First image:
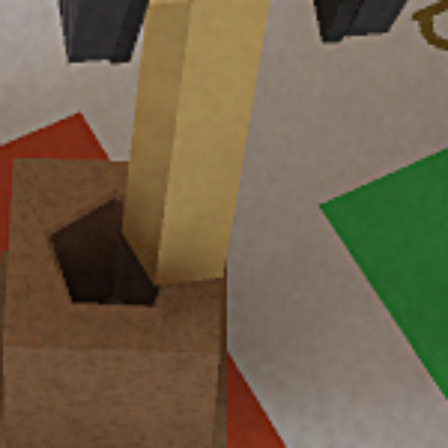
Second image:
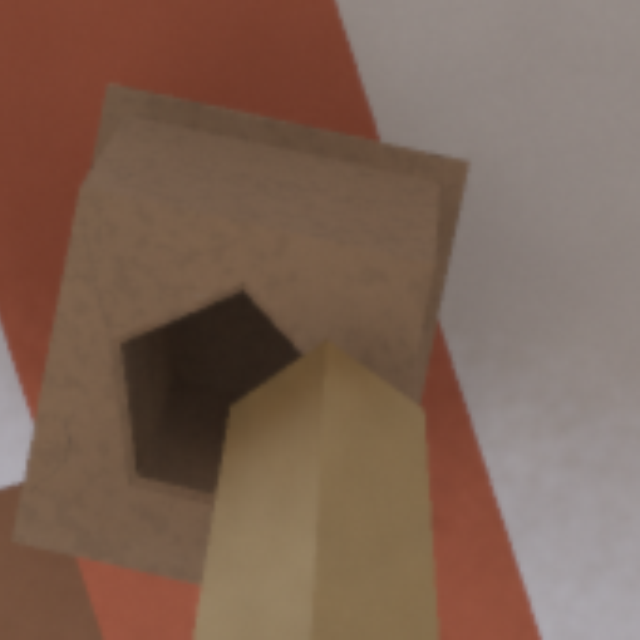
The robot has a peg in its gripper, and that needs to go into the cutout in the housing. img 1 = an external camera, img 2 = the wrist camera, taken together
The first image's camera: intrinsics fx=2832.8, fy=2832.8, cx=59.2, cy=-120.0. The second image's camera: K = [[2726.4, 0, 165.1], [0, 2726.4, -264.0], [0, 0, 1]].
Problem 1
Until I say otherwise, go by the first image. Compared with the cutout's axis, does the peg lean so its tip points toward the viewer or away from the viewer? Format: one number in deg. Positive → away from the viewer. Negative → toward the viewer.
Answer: 0

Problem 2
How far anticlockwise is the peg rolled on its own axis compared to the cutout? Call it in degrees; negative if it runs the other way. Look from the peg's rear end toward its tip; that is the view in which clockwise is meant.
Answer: +11

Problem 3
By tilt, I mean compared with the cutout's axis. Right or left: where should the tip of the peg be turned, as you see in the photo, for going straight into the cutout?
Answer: right

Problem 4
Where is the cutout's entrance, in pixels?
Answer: (113, 253)

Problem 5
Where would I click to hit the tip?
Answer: (179, 240)

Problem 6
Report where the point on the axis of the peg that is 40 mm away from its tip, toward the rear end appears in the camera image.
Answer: (206, 49)

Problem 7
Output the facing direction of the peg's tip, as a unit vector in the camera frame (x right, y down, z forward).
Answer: [-0.04, 0.62, 0.78]

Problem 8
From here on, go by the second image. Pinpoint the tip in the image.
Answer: (327, 439)

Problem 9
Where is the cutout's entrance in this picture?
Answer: (220, 404)

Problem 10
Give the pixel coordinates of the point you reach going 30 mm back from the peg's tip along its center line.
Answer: (319, 603)

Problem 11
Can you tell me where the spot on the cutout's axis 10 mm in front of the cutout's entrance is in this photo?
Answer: (206, 449)

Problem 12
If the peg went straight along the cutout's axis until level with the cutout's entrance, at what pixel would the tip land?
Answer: (329, 425)

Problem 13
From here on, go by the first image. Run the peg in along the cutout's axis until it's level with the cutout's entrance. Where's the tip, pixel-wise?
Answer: (178, 253)
